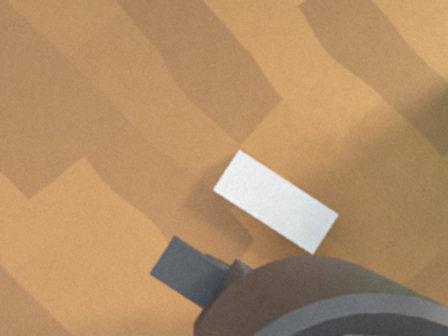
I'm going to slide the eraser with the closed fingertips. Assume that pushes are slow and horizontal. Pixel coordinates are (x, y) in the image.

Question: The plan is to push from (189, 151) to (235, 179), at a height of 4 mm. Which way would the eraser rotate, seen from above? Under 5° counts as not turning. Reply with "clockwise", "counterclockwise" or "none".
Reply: none
